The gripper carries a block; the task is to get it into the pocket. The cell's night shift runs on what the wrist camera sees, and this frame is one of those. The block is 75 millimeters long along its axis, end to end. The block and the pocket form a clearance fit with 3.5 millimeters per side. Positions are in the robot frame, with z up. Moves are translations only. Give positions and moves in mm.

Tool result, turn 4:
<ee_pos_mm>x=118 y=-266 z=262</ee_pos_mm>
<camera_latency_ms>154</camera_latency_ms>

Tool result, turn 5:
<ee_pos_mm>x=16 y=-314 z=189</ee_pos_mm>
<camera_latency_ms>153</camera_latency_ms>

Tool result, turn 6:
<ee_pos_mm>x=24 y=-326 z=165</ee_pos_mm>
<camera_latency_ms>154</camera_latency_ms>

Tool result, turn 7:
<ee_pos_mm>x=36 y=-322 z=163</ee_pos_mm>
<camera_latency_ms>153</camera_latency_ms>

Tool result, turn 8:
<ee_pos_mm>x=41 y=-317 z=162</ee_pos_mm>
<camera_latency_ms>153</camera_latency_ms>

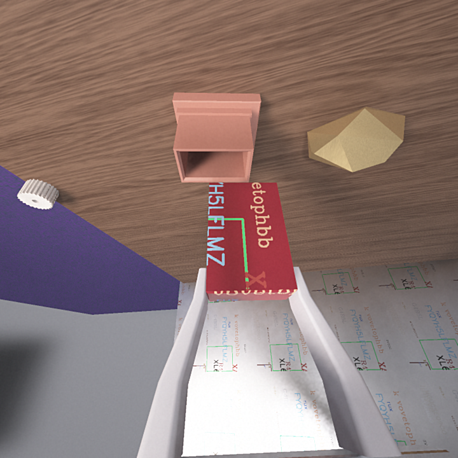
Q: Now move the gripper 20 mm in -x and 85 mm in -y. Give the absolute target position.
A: x=21 y=-402 z=162
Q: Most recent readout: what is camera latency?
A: 153 ms
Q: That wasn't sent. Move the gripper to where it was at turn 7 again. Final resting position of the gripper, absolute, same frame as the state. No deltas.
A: x=36 y=-322 z=163
